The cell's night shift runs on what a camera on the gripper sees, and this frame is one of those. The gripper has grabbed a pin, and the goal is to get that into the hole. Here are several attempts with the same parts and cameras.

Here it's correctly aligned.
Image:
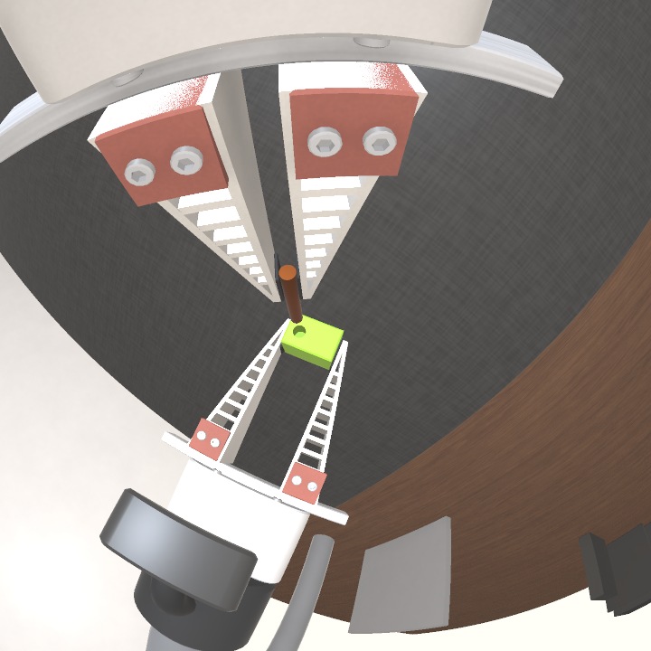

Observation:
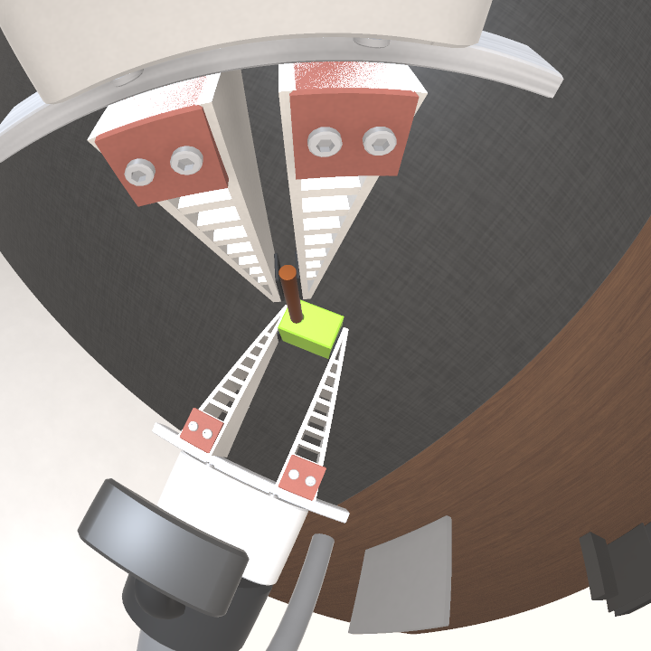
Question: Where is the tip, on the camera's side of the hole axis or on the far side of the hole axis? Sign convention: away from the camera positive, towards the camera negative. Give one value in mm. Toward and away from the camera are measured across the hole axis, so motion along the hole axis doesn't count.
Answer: -4.6
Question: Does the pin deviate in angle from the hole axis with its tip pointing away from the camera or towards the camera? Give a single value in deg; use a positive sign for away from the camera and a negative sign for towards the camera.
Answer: 0
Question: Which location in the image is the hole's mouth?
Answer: [297, 317]

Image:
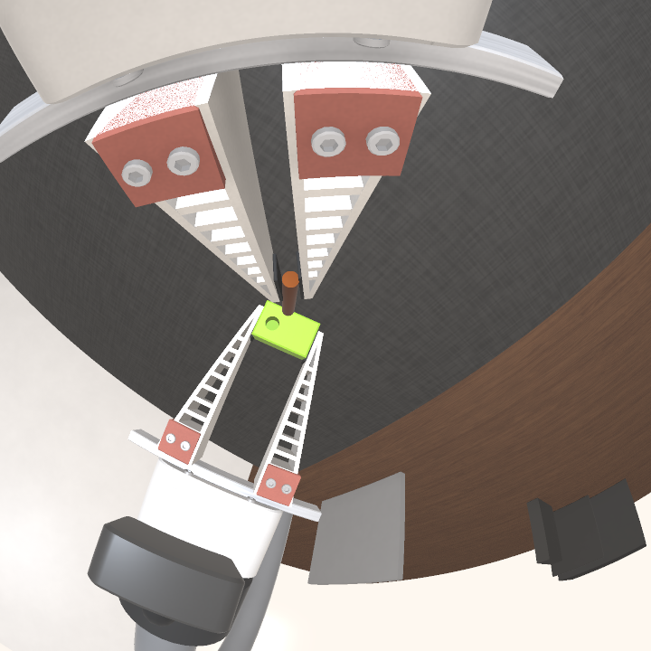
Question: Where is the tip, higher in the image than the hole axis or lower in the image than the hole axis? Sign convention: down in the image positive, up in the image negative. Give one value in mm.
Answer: -5.8
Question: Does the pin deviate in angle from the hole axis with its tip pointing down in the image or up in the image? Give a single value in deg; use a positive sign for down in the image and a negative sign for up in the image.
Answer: 2
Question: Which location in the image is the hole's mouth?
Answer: [272, 323]

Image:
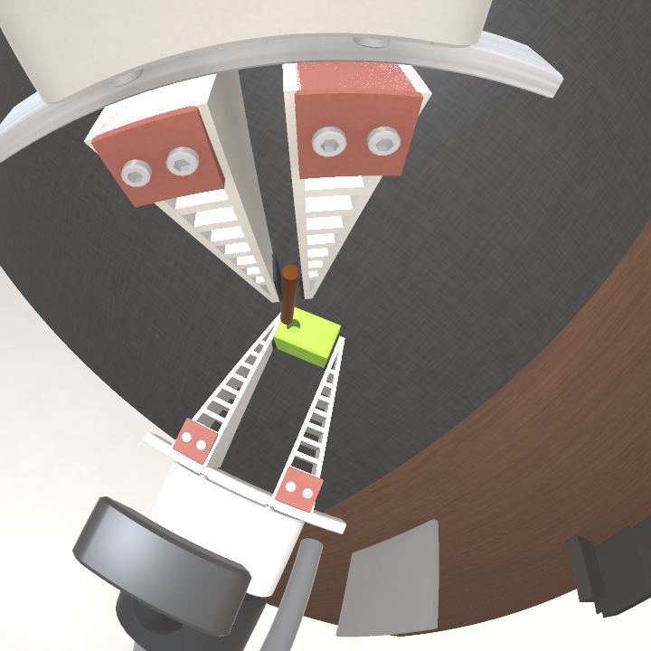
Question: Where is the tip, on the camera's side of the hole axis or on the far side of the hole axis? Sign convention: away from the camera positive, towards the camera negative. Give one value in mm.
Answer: 0.5
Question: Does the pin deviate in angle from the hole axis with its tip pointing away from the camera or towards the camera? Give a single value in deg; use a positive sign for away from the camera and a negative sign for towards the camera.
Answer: 0
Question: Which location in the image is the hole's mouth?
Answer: [293, 325]
